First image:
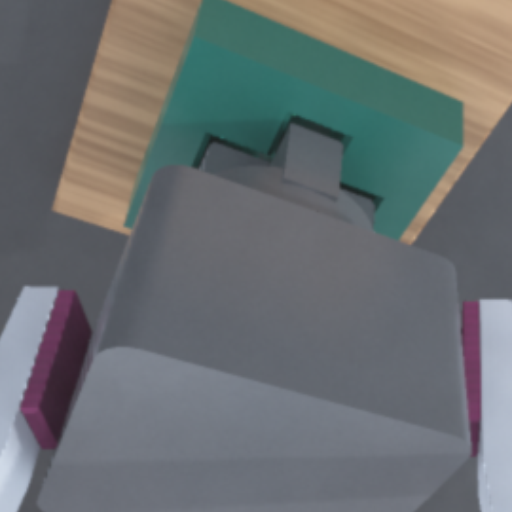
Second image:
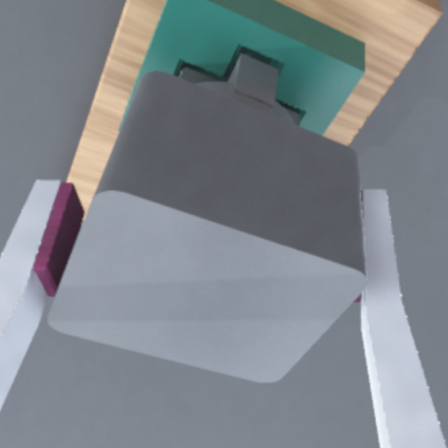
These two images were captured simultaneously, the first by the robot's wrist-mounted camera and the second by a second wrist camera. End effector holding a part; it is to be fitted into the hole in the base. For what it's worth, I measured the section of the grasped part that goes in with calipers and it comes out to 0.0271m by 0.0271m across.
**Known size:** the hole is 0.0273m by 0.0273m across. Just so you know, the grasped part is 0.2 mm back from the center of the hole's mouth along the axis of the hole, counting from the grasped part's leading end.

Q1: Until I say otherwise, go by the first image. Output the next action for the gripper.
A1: It's lined up and straight, so push it straight in.
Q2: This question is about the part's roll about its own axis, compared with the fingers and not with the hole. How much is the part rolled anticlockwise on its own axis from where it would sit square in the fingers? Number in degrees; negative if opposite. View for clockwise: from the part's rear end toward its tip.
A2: -26
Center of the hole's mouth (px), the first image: (287, 188)
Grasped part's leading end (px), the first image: (286, 188)
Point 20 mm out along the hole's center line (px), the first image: (274, 282)
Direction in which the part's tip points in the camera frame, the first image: [-0.03, -0.81, 0.58]
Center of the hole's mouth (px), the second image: (236, 102)
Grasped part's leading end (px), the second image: (237, 103)
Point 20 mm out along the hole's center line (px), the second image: (225, 166)
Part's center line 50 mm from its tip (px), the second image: (205, 287)
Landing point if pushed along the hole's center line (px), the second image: (237, 102)
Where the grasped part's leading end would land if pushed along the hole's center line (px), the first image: (286, 187)
